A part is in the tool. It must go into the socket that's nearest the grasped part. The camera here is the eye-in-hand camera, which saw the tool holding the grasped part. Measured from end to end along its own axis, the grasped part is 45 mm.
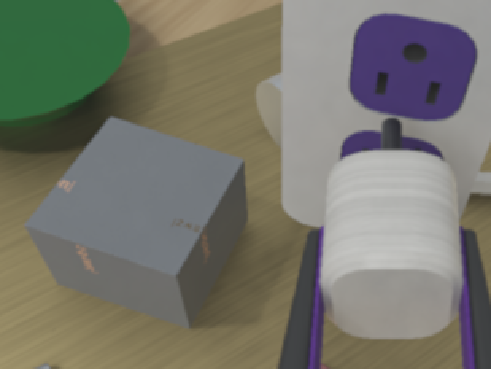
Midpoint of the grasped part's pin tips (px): (391, 141)
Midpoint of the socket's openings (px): (410, 72)
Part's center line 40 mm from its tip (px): (391, 284)
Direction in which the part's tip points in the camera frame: [0.00, -0.80, 0.60]
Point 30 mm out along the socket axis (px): (397, 168)
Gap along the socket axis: 12.3 mm
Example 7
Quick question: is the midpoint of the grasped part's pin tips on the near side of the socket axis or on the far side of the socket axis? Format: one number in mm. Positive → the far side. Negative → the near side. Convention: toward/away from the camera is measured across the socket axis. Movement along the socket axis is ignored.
11.1
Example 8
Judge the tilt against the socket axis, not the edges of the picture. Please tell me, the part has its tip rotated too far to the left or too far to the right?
Too far to the left.
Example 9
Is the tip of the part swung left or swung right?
It's swung left.
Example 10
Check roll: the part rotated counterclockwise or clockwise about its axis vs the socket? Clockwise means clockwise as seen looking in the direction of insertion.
Counterclockwise
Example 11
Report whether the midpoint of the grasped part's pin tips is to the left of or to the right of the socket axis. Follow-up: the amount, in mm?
Left, 2.1 mm
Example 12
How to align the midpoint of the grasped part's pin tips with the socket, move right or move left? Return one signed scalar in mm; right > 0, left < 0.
2.1
